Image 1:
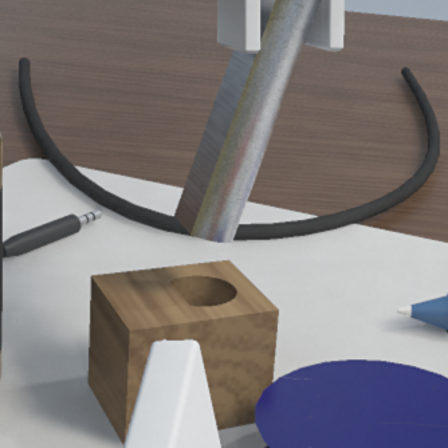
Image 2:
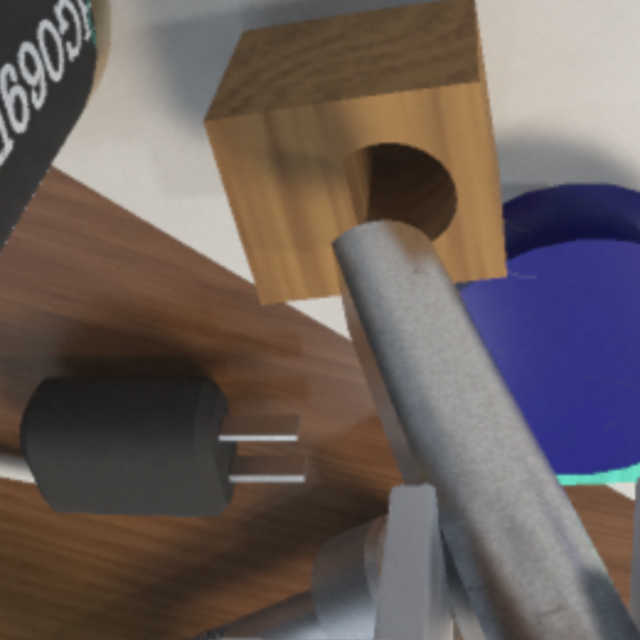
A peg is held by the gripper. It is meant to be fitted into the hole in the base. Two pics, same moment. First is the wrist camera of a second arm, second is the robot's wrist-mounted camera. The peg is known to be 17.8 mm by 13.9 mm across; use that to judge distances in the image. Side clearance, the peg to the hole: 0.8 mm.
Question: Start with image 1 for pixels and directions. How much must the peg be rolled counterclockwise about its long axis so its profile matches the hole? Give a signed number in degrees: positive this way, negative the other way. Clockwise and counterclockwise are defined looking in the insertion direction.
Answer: 3
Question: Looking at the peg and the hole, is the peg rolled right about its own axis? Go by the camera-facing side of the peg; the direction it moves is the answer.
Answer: no
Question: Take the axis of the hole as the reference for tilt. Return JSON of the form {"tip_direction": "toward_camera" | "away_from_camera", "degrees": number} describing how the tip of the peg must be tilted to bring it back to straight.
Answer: {"tip_direction": "away_from_camera", "degrees": 6}
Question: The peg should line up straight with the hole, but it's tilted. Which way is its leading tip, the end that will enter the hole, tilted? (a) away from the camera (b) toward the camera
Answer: b
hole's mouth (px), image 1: [200, 290]
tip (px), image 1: [200, 228]
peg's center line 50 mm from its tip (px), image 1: [266, 46]
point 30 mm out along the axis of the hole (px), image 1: [206, 183]
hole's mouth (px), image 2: [391, 199]
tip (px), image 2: [376, 278]
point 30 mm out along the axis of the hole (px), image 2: [380, 332]
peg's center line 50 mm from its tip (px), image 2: [499, 563]
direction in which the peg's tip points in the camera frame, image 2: [-0.30, -0.58, 0.76]
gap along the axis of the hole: 17.9 mm
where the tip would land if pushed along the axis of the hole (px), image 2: [383, 204]
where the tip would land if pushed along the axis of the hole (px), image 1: [196, 292]
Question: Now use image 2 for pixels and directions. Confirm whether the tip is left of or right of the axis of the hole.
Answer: left
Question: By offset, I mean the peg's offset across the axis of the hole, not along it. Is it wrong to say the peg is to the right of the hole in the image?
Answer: Yes
